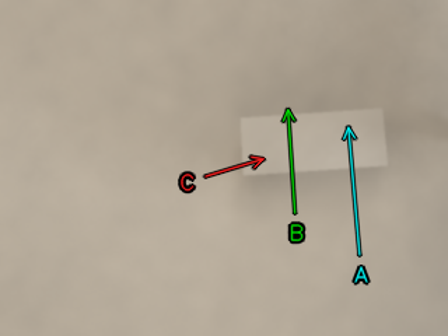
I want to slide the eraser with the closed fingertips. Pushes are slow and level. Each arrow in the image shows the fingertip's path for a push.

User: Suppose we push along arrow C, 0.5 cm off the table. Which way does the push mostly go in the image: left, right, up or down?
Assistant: right

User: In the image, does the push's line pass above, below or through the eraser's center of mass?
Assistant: Through it

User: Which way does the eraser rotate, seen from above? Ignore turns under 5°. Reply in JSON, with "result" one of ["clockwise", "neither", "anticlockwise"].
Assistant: {"result": "neither"}
